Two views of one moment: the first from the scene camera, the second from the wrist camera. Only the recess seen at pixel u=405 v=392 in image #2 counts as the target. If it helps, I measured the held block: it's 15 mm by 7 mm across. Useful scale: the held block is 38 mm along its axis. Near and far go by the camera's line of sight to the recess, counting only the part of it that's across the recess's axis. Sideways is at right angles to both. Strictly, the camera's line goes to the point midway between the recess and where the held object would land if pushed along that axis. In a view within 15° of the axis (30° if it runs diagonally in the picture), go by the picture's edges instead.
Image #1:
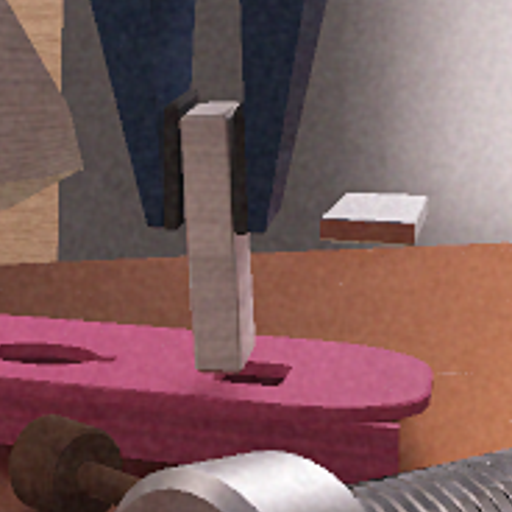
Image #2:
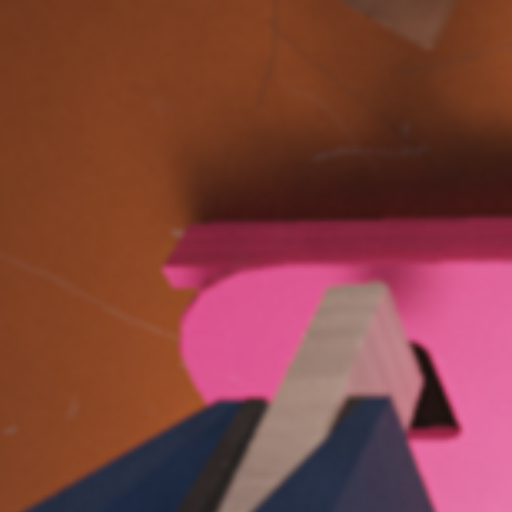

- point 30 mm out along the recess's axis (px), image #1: [256, 184]
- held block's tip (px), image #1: [225, 360]
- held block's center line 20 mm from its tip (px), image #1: [218, 230]
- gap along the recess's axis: 4 mm

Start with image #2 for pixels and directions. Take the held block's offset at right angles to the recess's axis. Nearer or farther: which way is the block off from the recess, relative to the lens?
Nearer

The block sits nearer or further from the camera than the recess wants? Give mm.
Nearer, 13 mm.
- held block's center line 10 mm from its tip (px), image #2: [356, 386]
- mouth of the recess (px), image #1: [252, 372]

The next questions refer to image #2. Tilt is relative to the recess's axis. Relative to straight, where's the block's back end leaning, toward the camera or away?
It's leaning toward the camera.

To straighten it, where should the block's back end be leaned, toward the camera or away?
It should be leaned away from the camera.
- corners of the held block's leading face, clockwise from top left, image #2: [333, 287], [383, 284], [417, 376], [371, 379]

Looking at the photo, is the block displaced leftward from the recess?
Yes

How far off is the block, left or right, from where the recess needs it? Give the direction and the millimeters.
5 mm left
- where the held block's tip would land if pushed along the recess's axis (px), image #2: [386, 310]

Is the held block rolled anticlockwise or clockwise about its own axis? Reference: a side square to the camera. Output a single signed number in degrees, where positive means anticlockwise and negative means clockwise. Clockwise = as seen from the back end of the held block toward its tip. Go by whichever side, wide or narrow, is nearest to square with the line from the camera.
+33
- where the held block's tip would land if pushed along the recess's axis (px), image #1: [225, 388]
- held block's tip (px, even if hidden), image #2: [377, 333]
